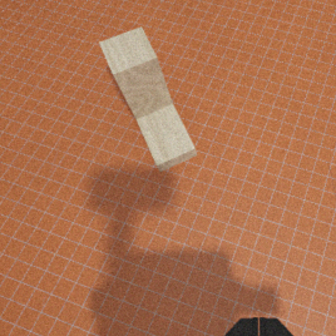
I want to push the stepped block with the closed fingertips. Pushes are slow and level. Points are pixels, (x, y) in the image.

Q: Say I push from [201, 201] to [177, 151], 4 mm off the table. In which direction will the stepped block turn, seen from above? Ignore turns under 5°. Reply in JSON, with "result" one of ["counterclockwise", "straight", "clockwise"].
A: {"result": "straight"}
